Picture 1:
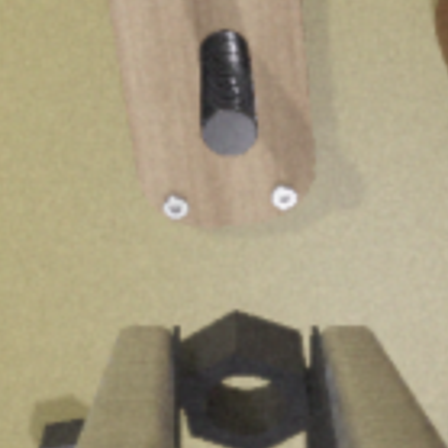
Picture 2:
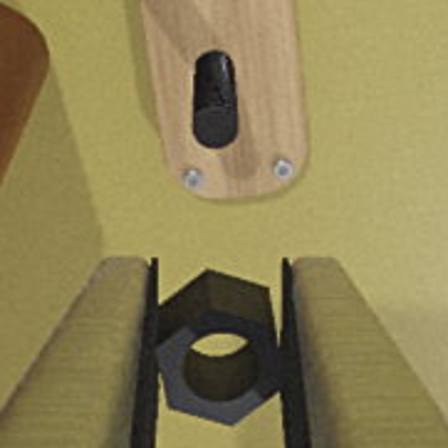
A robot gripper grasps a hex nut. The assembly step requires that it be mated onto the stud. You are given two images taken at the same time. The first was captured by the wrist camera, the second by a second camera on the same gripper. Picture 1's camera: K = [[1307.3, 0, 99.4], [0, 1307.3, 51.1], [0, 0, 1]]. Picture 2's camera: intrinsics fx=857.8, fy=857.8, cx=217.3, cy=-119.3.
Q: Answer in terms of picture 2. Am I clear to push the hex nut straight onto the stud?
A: Not yet. Tilt the hex nut's rear end 3° to the left, pivoting on its leading end. Then push it straight on.
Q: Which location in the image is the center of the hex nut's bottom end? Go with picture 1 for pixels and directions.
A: (245, 359)
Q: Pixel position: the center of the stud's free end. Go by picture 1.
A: (229, 134)
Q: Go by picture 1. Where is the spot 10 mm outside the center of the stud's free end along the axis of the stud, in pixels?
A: (232, 175)
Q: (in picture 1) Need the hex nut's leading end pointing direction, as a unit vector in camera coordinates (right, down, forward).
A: [0.09, -0.51, 0.86]
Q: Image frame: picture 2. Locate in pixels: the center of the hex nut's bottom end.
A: (217, 323)
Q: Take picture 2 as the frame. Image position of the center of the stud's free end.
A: (215, 129)
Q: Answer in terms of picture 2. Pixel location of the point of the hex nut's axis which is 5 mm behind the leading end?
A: (220, 355)
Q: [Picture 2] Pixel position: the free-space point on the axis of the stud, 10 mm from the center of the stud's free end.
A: (215, 161)
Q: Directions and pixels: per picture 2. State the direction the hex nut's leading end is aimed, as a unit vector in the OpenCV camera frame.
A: [-0.05, -0.19, 0.98]
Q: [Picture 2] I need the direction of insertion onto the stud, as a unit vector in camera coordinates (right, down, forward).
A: [-0.01, -0.22, 0.98]
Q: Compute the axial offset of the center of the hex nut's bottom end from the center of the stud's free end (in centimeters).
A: 4.43 cm
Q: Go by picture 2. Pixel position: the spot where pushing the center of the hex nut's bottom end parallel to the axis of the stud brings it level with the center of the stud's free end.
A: (215, 128)
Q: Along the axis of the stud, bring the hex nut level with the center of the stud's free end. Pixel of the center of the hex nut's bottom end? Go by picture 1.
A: (229, 134)
